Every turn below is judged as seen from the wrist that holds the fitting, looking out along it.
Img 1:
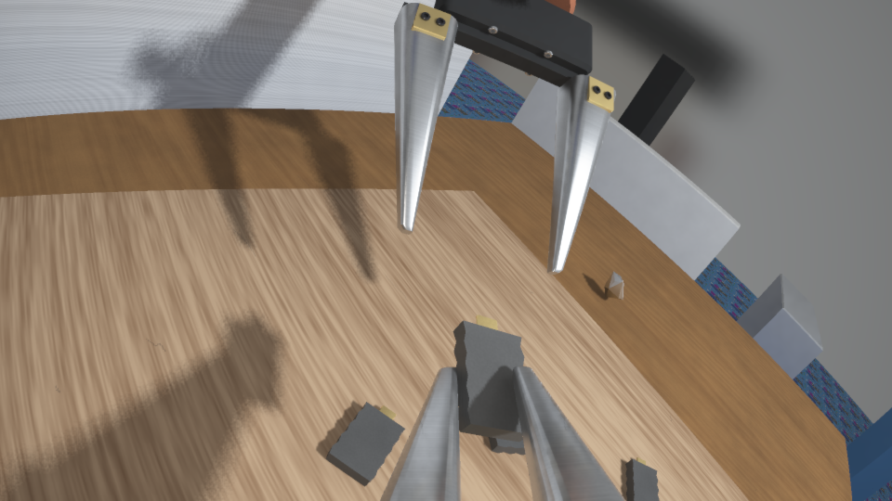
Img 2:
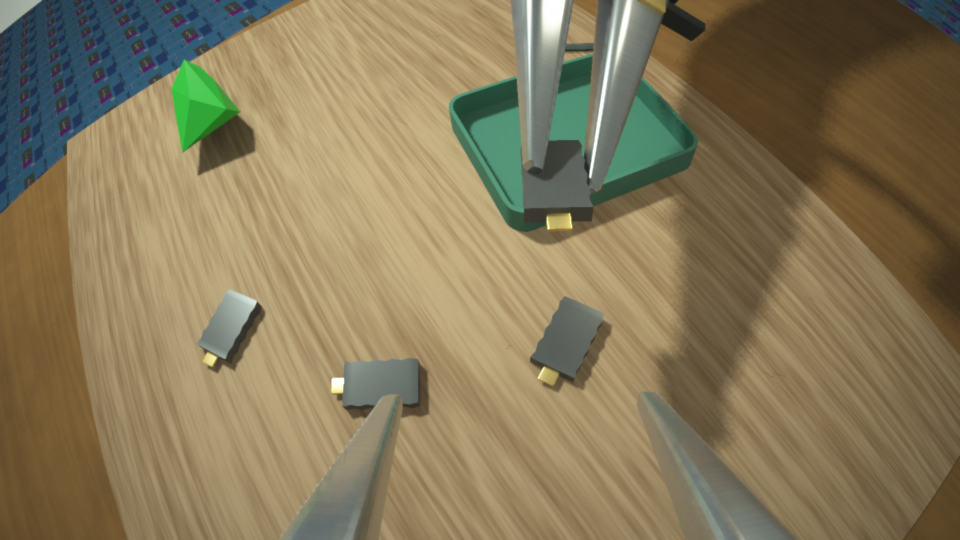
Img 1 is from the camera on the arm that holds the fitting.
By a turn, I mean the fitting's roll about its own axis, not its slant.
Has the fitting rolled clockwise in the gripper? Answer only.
Yes
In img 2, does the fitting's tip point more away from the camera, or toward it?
Toward
